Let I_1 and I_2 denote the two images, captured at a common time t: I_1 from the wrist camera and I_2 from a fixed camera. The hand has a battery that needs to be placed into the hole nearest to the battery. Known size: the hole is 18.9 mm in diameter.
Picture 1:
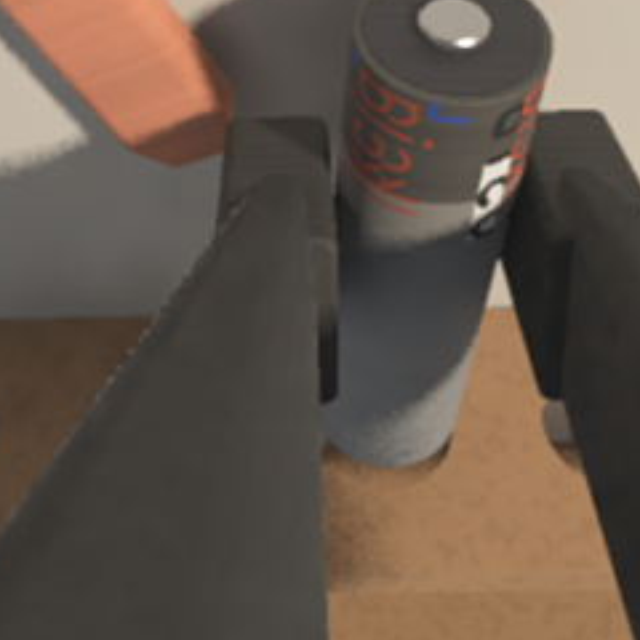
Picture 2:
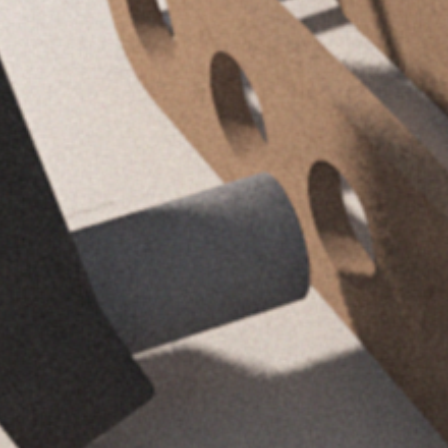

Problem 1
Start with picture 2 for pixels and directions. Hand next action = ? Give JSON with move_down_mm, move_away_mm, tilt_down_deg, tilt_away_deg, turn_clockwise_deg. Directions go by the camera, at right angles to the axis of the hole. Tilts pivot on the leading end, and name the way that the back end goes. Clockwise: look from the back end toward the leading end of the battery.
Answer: {"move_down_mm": 1.2, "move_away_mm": 1.0, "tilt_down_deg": 3, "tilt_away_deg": -2, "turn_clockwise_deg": 0}
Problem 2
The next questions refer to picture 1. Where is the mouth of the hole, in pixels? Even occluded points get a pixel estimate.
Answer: (381, 425)
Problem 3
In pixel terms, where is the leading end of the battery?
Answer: (384, 401)
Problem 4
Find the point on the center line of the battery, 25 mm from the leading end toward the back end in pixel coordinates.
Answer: (405, 287)
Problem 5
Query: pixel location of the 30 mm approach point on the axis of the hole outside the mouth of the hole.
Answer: (388, 294)
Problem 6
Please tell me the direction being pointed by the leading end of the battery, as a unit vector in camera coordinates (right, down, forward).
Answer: [-0.03, 0.70, 0.71]
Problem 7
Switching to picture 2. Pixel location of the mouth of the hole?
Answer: (340, 224)
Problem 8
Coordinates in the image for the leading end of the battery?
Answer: (284, 235)
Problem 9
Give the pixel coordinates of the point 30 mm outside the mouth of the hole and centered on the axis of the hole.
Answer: (144, 296)
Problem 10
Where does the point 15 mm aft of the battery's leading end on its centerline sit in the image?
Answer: (183, 267)
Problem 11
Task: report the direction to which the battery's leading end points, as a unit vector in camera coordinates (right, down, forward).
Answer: [0.92, -0.28, 0.28]
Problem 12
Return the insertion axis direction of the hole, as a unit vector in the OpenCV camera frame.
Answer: [0.89, -0.32, 0.33]
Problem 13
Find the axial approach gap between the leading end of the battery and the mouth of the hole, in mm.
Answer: 8.7
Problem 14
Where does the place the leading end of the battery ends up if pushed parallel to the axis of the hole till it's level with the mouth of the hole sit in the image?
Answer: (339, 215)
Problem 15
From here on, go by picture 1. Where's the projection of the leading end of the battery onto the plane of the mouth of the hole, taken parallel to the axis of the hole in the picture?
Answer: (382, 435)
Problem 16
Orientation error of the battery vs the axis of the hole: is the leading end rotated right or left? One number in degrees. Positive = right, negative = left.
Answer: -4
